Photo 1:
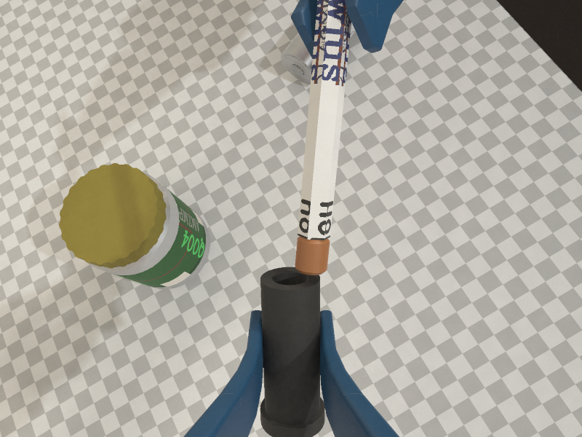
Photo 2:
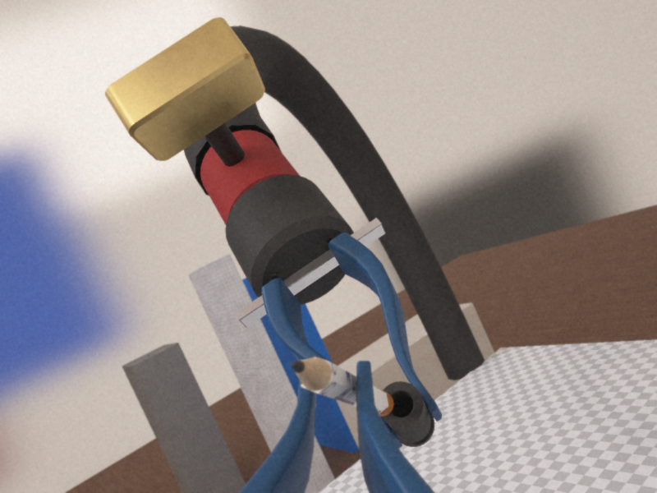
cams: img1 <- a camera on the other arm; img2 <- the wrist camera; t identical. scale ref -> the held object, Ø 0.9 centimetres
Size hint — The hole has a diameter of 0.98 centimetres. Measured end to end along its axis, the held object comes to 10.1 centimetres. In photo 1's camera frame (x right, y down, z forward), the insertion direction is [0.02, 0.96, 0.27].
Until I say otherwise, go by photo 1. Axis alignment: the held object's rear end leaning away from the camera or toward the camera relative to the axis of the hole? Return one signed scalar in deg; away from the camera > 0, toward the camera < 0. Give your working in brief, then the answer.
If it were straight, the held object would be seen about 68° from end-on
It's seen about 72° from end-on
Its rear end leans 72 - 68 = 4° away from the camera, so its leading end points toward the camera
So: 4
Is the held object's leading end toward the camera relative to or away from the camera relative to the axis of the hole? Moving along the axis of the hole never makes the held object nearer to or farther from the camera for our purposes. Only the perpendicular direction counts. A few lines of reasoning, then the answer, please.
Photo 1: leading end at [310, 271], hole at [290, 277]
Photo 2: leading end at [382, 403], hole at [400, 403]
Let g be the gap along the axis, d the offset away from photo 1's camera, and s the offset to the right in photo 1
s ≈ 5.8 mm
In photo 1 it looks 1.7 mm out along the axis: 0.92 g + 0.38 d - 0.01 s = 1.7
In photo 2 it looks 3.4 mm out along the axis: 0.21 g - 0.98 d - 0.04 s = 3.4
Solving: g = 3.2 mm, d = -3.0 mm
So: toward
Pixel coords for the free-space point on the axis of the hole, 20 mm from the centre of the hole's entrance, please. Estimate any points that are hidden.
[289, 210]
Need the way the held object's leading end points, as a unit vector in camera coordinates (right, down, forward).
[-0.08, 0.97, 0.21]
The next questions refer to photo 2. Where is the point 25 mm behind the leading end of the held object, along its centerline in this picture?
[368, 397]
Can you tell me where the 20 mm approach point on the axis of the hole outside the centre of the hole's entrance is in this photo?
[394, 393]
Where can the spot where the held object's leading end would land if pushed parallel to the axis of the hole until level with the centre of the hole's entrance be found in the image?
[383, 405]
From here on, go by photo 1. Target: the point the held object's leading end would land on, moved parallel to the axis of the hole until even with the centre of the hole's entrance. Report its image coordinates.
[310, 281]
